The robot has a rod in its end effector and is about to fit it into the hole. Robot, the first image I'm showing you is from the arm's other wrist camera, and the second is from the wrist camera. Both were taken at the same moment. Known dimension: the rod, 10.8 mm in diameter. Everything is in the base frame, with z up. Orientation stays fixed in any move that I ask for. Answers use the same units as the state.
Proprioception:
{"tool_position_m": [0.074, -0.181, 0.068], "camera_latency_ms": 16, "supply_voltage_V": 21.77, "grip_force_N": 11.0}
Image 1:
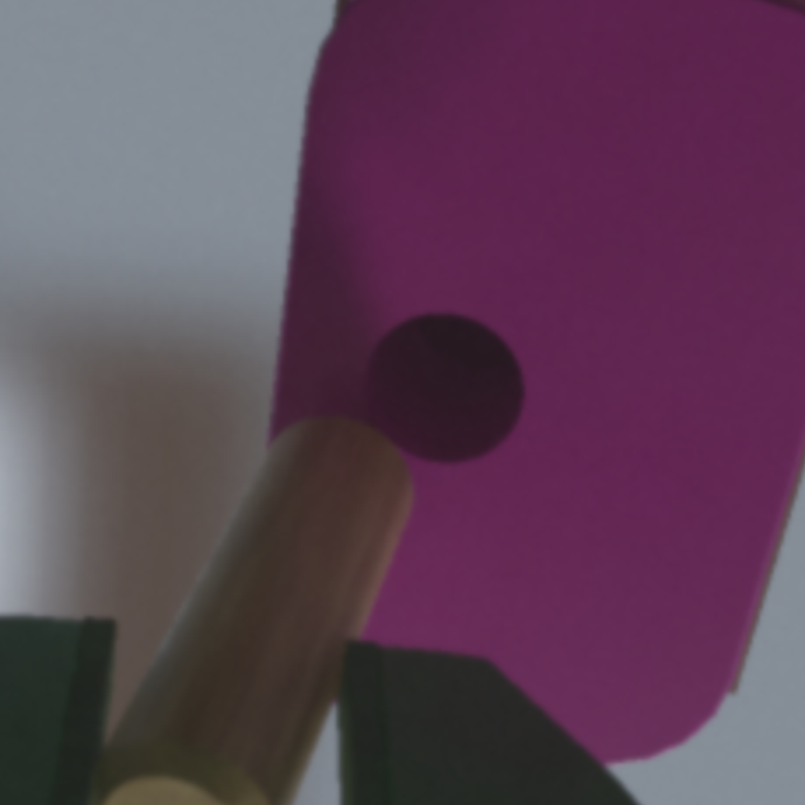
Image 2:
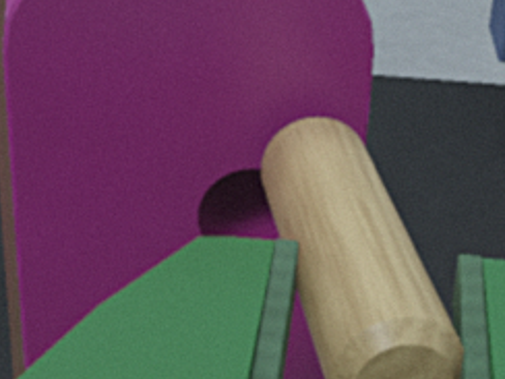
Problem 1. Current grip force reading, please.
11.0 N

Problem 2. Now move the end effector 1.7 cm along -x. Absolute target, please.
[0.057, -0.181, 0.068]
